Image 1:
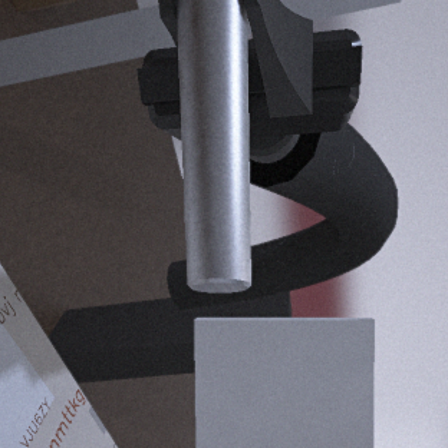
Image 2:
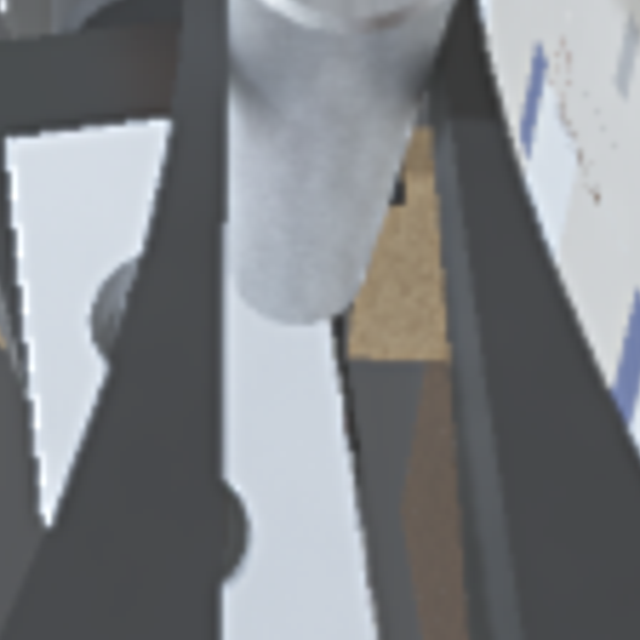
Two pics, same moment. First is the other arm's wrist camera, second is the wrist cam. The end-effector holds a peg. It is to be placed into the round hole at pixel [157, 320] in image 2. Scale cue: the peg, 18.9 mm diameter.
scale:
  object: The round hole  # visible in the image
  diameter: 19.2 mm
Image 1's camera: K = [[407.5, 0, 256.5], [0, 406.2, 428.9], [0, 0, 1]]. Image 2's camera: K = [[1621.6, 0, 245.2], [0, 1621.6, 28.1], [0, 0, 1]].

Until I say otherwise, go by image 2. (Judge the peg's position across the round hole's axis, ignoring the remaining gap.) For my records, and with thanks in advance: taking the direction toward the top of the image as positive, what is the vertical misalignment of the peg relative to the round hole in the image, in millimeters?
+6.9 mm

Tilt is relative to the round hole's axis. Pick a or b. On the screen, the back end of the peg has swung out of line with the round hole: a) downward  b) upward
b

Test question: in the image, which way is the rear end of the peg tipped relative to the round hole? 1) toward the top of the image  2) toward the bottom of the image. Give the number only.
1

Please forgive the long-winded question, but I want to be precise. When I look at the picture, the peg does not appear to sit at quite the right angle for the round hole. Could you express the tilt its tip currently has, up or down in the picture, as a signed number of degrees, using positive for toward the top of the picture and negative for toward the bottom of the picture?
-7°

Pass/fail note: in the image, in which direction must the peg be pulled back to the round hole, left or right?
Left

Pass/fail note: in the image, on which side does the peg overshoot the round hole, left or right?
Right

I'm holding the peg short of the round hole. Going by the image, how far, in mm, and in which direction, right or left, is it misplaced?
19.3 mm, right
